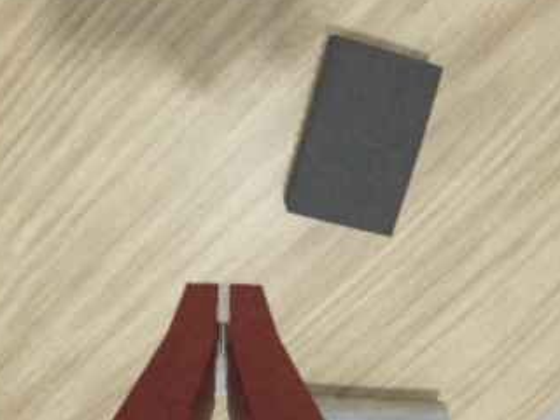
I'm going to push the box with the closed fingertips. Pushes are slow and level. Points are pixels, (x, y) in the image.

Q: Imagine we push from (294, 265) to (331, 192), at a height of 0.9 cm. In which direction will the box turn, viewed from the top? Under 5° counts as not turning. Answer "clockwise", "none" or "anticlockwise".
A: none
